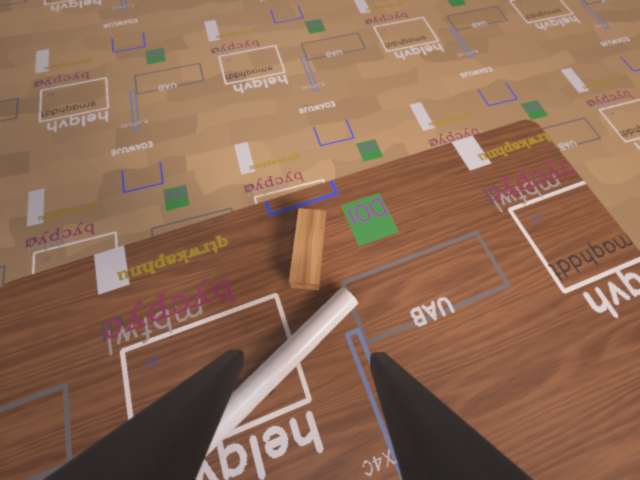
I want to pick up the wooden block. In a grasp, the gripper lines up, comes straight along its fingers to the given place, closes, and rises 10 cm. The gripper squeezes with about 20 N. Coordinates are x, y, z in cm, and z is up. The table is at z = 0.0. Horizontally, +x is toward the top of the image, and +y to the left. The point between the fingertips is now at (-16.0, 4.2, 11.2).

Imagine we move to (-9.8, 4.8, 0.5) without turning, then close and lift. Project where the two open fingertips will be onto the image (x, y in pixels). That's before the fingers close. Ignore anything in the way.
(273, 273) and (335, 274)

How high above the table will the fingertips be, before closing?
0.5 cm

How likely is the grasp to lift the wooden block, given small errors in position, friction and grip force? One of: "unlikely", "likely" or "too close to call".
likely

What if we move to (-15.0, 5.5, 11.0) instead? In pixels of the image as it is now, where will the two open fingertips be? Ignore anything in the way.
(219, 331) and (340, 334)

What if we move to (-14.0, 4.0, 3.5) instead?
(276, 322) and (352, 323)

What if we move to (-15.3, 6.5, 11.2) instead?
(192, 339) and (316, 341)

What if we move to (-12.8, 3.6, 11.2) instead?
(264, 282) and (379, 285)

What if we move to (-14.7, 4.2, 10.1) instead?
(251, 325) and (364, 328)

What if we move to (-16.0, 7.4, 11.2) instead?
(168, 358) and (295, 361)

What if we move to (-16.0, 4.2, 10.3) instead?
(248, 357) and (366, 360)
